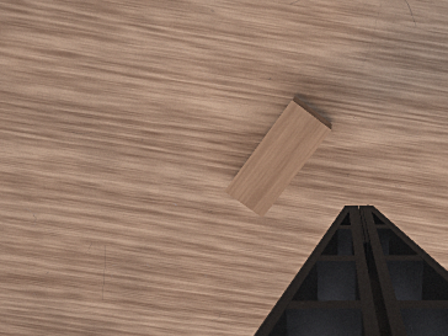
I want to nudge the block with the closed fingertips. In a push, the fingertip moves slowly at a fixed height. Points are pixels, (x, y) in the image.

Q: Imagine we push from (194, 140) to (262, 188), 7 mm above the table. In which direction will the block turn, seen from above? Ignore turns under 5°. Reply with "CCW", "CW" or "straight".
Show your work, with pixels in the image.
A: In the image, it goes mostly right.
The center of mass is at (278, 156).
The push's line passes below the center of mass.
Pushing right, below the center of mass, turns it counterclockwise.
Answer: CCW
